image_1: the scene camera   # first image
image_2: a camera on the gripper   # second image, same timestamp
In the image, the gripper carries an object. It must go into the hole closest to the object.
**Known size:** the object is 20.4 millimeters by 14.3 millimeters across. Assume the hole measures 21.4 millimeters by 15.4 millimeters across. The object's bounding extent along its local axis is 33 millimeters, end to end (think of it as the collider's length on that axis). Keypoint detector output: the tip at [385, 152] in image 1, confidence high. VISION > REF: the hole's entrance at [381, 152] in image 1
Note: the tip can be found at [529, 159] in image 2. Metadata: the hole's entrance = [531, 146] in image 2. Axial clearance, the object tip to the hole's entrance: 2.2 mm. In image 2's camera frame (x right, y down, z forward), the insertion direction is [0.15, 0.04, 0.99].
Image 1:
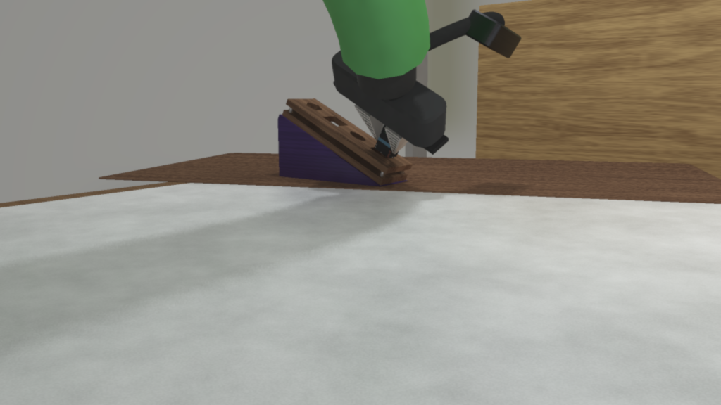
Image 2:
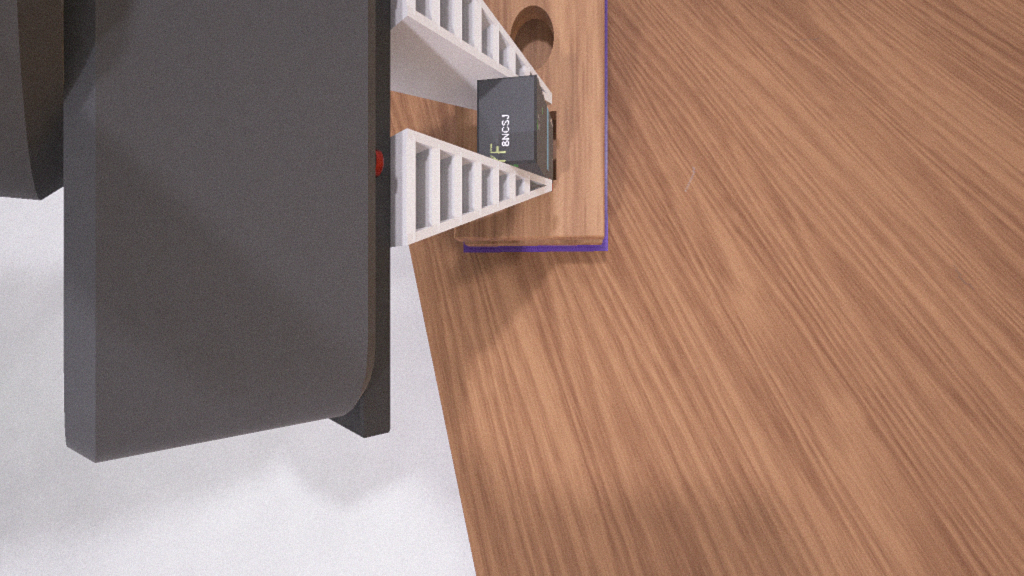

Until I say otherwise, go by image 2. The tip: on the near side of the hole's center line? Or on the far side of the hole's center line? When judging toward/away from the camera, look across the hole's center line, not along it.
Near side
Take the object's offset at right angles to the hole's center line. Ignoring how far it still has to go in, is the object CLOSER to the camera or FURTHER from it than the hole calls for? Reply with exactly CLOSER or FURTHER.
CLOSER
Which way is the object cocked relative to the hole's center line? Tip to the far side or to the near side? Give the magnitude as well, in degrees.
1 degree to the far side
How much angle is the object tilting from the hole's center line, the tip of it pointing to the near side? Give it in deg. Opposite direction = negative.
-1
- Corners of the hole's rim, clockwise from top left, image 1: [369, 147], [377, 146], [392, 156], [384, 157]
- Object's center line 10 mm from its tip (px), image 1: [388, 144]
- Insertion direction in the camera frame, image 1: [-0.36, 0.83, 0.42]
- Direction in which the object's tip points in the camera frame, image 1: [-0.35, 0.81, 0.48]
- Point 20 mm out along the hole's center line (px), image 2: [523, 120]
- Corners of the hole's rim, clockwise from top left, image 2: [506, 113], [556, 110], [556, 180], [506, 181]
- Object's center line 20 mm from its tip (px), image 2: [516, 138]
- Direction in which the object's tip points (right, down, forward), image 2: [0.20, 0.00, 0.98]
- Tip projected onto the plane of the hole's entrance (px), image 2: [530, 161]
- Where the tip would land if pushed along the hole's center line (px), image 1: [384, 154]
